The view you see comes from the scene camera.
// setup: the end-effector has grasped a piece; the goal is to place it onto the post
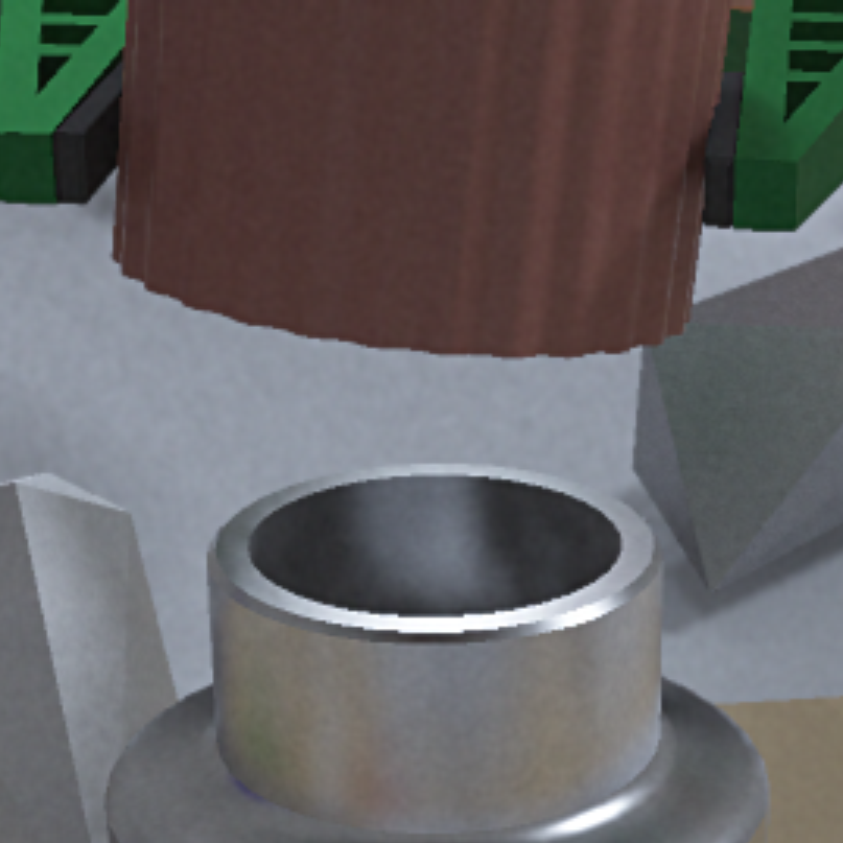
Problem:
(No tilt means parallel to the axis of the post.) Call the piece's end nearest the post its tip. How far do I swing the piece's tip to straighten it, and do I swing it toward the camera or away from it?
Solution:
5°, away from the camera

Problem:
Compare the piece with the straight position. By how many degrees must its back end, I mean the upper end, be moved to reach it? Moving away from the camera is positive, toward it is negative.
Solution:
-5°

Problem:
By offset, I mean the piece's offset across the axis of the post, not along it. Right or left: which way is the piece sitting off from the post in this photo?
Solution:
left

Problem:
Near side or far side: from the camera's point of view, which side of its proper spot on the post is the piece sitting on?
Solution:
Near side

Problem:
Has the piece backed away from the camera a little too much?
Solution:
No

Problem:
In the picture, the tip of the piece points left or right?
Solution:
left
